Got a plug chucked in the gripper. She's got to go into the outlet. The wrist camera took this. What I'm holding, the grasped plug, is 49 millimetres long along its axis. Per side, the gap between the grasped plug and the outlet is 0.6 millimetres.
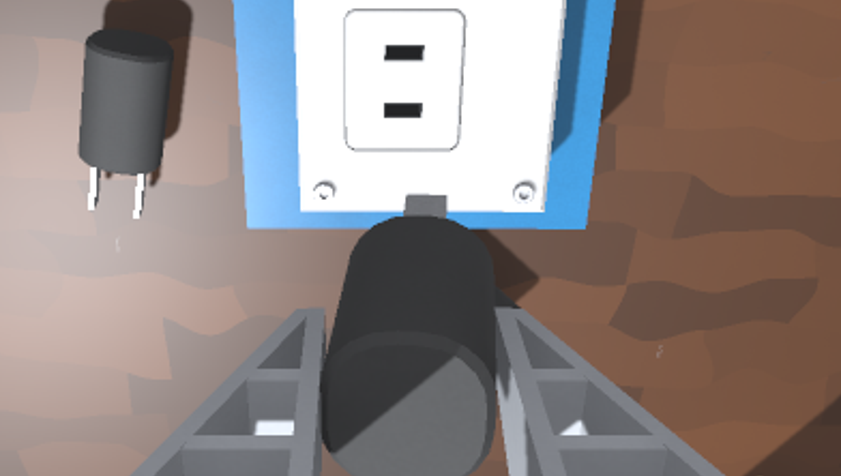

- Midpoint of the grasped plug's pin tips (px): (425, 235)
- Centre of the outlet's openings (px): (403, 82)
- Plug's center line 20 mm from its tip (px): (419, 297)
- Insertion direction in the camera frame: [0.00, -0.53, 0.85]
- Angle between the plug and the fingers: 6°
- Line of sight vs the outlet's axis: 20°
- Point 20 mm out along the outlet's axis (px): (407, 117)
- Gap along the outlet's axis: 72 mm
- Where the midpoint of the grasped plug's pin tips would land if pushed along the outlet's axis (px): (407, 78)
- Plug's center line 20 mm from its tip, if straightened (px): (433, 302)
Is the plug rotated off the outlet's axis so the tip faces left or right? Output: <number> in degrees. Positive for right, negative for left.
5
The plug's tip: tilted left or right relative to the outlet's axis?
Right
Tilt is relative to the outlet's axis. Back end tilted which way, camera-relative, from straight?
Toward the camera.
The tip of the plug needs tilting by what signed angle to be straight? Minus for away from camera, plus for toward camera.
+3°
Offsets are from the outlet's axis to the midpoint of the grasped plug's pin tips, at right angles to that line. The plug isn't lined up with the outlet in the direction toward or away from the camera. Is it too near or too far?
Too near
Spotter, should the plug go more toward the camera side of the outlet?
No
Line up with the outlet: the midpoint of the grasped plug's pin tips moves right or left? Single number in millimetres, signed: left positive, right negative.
1
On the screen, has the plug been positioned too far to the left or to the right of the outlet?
It has been positioned too far to the right.
